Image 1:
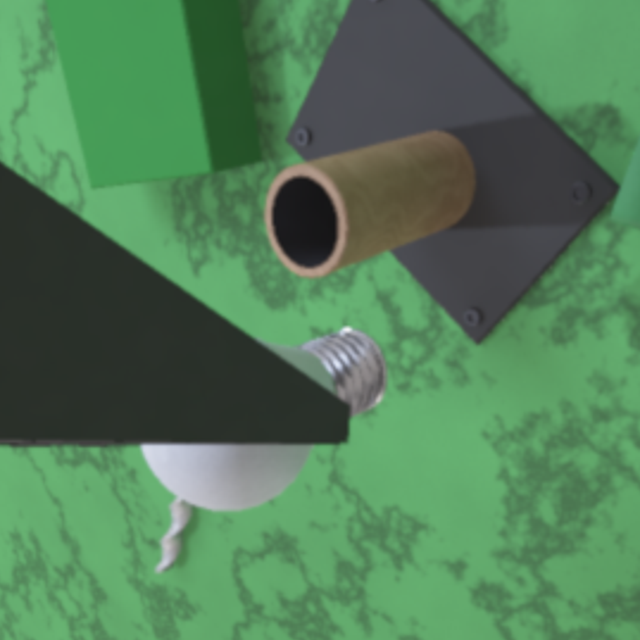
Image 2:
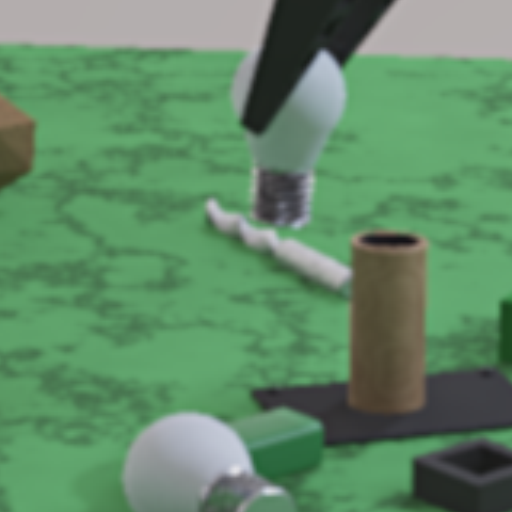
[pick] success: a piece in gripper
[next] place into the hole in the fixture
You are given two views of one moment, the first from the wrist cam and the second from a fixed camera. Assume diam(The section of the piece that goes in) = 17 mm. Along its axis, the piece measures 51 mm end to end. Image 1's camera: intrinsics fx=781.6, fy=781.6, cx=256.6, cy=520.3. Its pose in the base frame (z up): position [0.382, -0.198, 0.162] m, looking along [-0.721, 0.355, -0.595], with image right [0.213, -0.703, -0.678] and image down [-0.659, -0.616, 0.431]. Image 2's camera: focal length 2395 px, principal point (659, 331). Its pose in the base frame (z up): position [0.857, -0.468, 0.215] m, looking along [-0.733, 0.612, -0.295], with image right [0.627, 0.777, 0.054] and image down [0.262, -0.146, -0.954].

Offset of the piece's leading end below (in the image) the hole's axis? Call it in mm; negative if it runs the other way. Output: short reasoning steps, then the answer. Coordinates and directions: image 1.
Leading end at (356, 369), hole at (304, 223)
Gap along the axis ≈ 4.5 mm
Pushed straight in, it lands at (369, 362)
Its miss has a component of 154.0 px down in the image
Scale that way ≈ 5.08 px/mm
Offset = 154.0 / 5.08 = 30.3 mm
Answer: 30.3

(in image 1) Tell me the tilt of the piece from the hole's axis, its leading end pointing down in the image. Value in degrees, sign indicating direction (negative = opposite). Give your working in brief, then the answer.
Leading end at (356, 369)
50 mm back along its center line: (165, 448)
If it were straight, that would be at (171, 466)
The difference has a component of 19.5 px up in the image
At about 6.16 px/mm, that's 19.5 / 6.16 = 3.2 mm
Its back end leans asin(3.2 / 50) = 4° that way, so its leading end points down in the image
Answer: 4

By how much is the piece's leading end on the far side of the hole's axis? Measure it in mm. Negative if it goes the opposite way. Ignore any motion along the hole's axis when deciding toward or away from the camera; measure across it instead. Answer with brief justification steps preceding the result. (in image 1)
Image 1: leading end at (356, 369), hole at (304, 223)
Image 2: leading end at (279, 220), hole at (389, 240)
Let g be the gap along the axis, d the offset away from image 1's camera, and s the offset downward in image 1
s ≈ 30.3 mm
In image 1 it looks -2.7 mm out along the axis: 0.67 g + 0.74 d - 0.1 s = -2.7
In image 2 it looks 4.7 mm out along the axis: 0.96 g + 0.26 d + 0.04 s = 4.7
Solving: g = 4.7 mm, d = -3.8 mm
Answer: -3.8

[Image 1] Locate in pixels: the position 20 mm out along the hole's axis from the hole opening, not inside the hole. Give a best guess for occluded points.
(234, 245)

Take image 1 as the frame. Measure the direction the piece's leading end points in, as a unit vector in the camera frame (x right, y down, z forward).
[0.70, -0.37, 0.61]

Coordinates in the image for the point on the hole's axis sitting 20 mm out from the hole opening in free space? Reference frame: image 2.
(390, 170)

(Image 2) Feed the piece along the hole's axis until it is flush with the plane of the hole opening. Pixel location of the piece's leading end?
(279, 236)

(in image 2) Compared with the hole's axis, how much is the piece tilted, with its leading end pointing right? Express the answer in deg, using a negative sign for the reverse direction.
-4

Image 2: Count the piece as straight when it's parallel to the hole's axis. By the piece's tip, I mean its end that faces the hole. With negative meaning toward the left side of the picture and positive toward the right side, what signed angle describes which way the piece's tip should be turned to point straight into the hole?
+4°
